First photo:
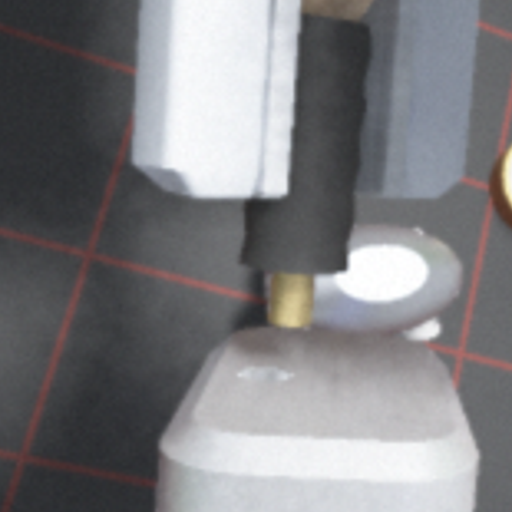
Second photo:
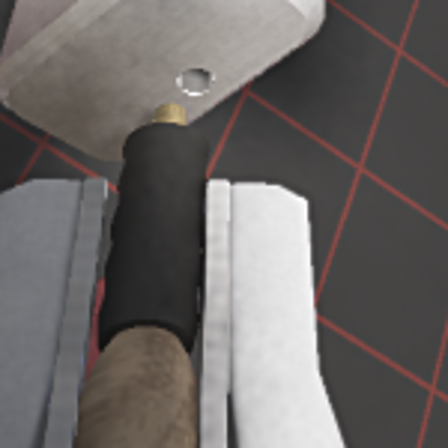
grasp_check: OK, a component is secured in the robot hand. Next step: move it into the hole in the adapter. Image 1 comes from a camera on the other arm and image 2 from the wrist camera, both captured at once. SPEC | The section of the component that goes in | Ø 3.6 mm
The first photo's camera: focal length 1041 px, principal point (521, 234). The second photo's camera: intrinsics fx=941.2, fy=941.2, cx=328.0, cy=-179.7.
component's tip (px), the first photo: (289, 322)
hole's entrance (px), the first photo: (265, 374)
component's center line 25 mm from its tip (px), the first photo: (318, 20)
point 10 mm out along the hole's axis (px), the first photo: (274, 253)
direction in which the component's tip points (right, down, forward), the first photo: [-0.11, 0.99, 0.10]
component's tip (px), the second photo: (170, 113)
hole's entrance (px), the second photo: (196, 81)
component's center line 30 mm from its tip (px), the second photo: (139, 405)
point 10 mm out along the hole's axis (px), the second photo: (191, 156)
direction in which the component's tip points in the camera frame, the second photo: [-0.05, -0.55, 0.83]
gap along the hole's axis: 4 mm
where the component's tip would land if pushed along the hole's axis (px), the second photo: (172, 85)
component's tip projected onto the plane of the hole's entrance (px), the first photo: (285, 368)

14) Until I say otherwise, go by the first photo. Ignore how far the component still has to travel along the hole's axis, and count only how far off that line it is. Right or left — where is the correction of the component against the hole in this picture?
Left

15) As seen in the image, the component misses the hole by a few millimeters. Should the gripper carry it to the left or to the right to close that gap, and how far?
To the left, 2 mm

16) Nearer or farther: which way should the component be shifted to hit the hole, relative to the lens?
Nearer

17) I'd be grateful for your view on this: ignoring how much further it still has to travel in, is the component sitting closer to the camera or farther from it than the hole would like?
farther

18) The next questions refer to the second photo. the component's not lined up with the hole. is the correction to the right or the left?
to the right

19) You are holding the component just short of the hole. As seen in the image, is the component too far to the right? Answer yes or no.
No
